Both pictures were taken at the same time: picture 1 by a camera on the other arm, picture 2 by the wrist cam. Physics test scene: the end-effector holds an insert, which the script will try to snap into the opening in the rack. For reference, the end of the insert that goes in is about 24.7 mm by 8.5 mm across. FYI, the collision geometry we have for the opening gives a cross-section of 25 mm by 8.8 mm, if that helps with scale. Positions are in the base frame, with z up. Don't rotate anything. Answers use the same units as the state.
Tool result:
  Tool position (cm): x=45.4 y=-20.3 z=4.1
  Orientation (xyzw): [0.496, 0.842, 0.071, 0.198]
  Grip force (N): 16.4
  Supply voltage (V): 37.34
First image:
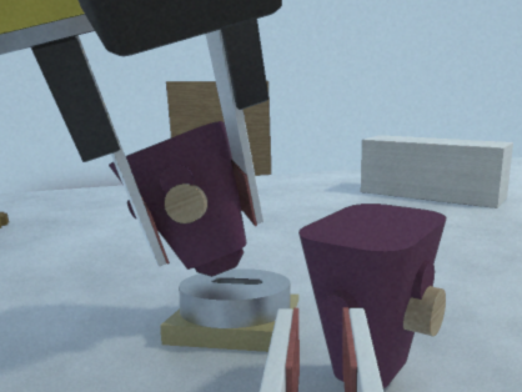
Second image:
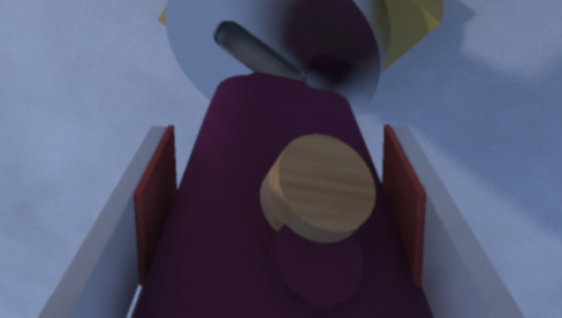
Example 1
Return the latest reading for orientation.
[0.496, 0.842, 0.071, 0.198]
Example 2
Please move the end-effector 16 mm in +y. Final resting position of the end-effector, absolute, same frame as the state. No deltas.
x=45.4 y=-18.7 z=4.1
